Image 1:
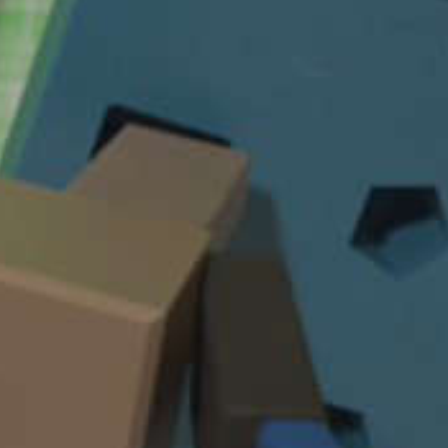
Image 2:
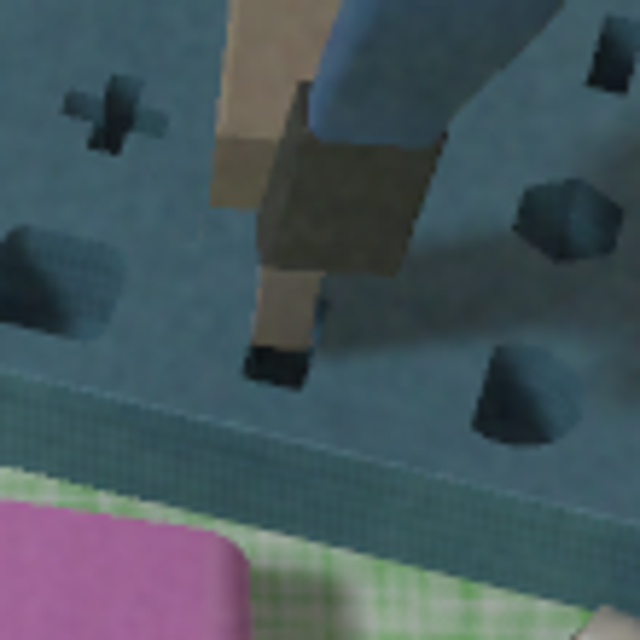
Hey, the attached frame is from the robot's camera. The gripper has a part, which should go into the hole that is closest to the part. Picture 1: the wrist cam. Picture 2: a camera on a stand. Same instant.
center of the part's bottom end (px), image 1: [183, 169]
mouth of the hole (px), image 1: [160, 152]
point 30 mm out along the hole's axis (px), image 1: [188, 250]
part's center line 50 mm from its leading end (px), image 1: [75, 314]
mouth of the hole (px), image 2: [285, 338]
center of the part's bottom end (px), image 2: [286, 291]
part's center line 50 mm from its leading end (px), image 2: [310, 130]
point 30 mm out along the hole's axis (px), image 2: [312, 186]
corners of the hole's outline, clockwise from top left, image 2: [268, 285], [331, 300], [301, 392], [238, 377]
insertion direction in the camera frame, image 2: [-0.02, 0.46, 0.89]
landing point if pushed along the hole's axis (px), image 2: [280, 327]
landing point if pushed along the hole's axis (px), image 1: [176, 148]
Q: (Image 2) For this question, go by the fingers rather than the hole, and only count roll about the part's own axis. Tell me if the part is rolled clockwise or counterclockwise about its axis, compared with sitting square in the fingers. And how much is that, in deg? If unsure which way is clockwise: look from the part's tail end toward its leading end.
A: clockwise, 9 degrees
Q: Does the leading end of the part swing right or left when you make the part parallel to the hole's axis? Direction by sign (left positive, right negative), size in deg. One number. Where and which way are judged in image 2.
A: 1
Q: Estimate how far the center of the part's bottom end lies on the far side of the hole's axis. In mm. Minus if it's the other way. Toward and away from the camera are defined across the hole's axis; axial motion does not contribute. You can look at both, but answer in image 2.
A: 1.8
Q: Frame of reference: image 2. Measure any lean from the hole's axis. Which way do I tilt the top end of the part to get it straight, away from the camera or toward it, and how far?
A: Away from the camera, 19 degrees
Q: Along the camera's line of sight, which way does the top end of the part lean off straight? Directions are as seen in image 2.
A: Toward the camera
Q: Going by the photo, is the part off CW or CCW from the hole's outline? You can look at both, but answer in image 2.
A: It's off 9° CCW.
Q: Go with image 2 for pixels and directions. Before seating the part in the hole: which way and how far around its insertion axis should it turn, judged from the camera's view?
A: clockwise 9°
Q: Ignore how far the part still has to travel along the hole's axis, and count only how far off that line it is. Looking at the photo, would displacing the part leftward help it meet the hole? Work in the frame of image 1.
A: Yes
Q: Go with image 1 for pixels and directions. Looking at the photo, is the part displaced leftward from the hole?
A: No
